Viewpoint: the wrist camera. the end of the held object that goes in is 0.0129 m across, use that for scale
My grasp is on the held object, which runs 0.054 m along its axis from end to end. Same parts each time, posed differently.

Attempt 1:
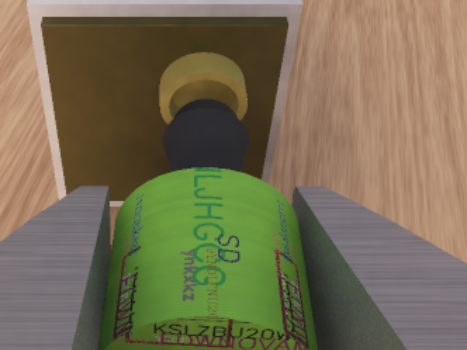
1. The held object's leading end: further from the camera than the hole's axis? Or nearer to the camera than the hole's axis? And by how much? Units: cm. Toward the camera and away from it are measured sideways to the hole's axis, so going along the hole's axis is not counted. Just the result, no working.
0.4 cm nearer

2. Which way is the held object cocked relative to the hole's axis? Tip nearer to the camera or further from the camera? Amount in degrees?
5 degrees further

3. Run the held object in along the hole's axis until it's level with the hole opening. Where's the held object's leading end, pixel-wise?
[203, 92]

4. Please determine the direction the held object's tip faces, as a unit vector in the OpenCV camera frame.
[0.06, -0.63, 0.78]

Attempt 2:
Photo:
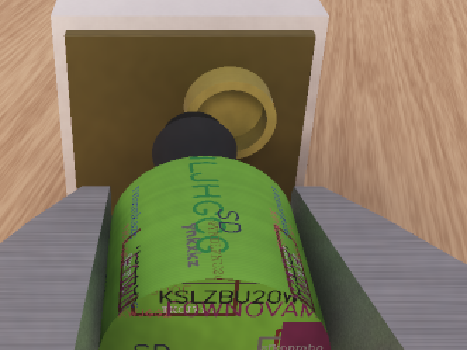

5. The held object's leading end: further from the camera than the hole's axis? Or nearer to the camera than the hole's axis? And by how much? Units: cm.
0.1 cm further

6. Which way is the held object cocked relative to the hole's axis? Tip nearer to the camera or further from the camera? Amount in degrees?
0 degrees

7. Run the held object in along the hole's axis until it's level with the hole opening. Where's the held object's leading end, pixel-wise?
[192, 131]

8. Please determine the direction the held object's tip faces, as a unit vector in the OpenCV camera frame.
[0.00, -0.51, 0.86]

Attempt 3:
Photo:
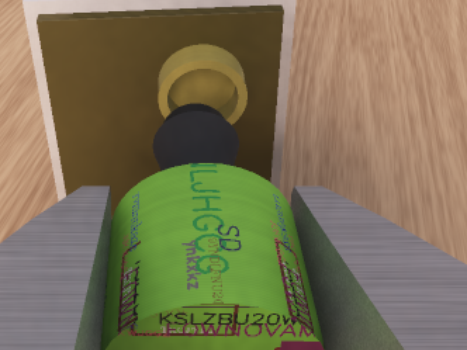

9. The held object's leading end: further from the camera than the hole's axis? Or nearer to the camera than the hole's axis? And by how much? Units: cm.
0.1 cm further

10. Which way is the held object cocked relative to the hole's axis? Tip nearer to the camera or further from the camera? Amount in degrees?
0 degrees

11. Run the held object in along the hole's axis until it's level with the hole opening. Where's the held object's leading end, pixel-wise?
[192, 105]

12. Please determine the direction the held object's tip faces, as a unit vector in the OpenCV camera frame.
[0.01, -0.59, 0.81]

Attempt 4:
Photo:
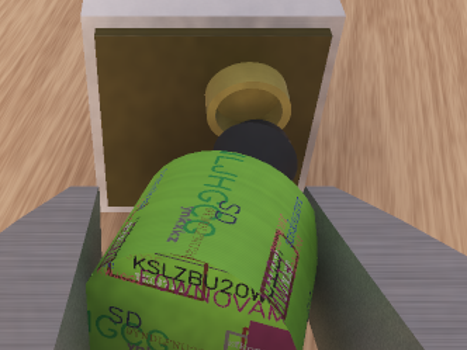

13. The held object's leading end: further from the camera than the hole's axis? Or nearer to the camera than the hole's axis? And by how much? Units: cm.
0.3 cm nearer

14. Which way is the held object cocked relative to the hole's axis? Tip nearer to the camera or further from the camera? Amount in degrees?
19 degrees further

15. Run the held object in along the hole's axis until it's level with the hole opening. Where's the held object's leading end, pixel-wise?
[251, 101]

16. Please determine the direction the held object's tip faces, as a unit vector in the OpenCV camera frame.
[0.32, -0.45, 0.84]

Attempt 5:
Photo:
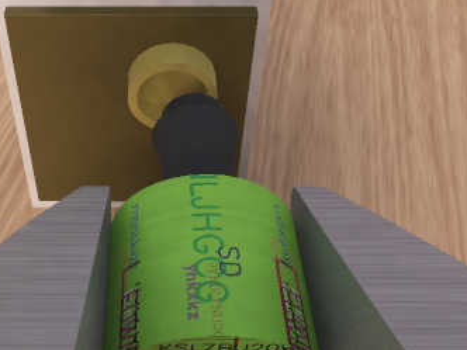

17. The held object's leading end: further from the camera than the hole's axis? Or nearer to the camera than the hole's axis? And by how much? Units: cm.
0.2 cm nearer

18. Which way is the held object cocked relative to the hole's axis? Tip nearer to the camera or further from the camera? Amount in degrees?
1 degree nearer

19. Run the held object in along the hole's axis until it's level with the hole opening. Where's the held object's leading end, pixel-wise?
[192, 92]

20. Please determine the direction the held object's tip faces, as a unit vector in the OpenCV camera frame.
[0.00, -0.68, 0.73]

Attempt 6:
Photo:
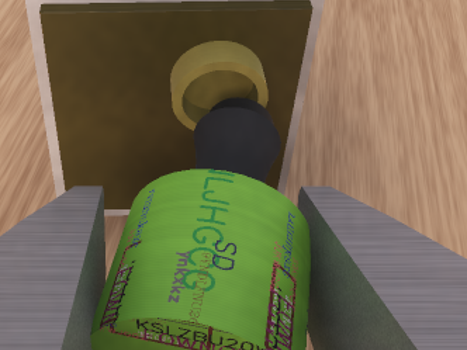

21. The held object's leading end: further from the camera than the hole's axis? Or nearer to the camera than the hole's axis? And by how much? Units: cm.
0.5 cm further

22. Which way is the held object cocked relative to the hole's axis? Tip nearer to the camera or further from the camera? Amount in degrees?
4 degrees further

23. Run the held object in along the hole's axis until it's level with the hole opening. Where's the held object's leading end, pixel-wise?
[239, 116]

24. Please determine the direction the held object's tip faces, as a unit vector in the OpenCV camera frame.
[0.22, -0.64, 0.73]

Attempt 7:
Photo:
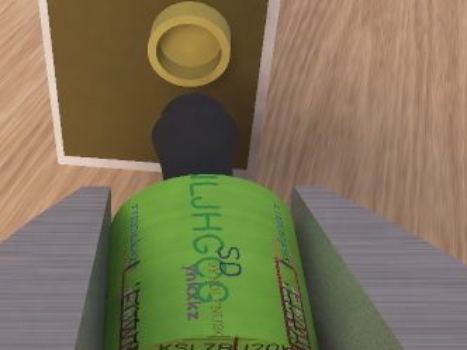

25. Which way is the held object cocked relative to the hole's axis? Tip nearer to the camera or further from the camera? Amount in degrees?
4 degrees nearer

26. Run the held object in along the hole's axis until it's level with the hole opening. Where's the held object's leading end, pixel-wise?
[200, 53]

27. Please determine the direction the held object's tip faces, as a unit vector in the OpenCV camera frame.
[0.00, -0.68, 0.73]

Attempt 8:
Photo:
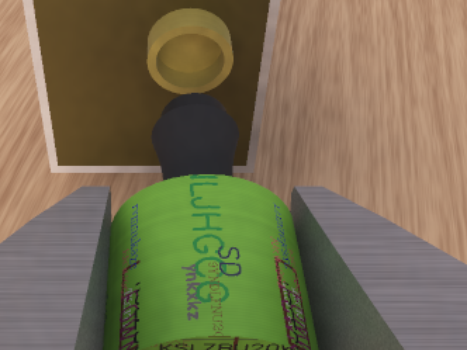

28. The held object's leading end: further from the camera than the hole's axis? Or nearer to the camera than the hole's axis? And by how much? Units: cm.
0.0 cm

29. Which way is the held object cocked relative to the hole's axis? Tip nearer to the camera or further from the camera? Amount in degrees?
0 degrees

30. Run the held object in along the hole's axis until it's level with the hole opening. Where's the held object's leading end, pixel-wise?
[190, 61]

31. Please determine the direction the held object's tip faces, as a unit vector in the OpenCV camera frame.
[0.00, -0.68, 0.73]
